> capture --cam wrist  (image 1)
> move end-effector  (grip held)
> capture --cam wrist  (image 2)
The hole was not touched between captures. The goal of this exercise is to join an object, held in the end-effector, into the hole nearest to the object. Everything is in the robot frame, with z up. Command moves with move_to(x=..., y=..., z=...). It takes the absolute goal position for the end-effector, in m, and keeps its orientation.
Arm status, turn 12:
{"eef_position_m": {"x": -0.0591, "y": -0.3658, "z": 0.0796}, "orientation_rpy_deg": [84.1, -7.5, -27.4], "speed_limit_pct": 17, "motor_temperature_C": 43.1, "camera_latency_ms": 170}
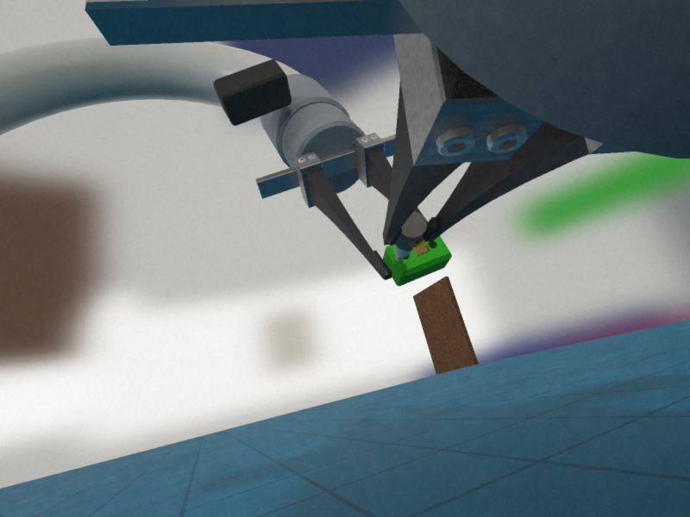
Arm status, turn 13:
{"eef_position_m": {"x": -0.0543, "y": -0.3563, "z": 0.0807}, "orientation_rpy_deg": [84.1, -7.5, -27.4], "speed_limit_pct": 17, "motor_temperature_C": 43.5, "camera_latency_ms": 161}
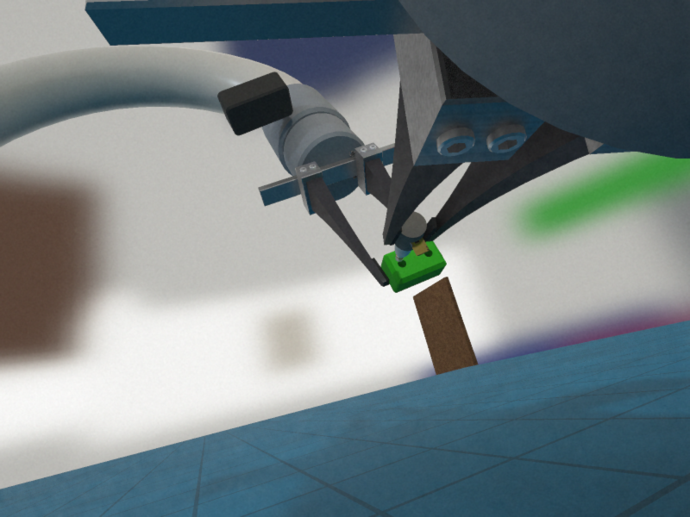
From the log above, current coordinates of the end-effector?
{"x": -0.0543, "y": -0.3563, "z": 0.0807}
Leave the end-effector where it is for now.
move_to(x=-0.0543, y=-0.3563, z=0.0807)
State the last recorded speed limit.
17%
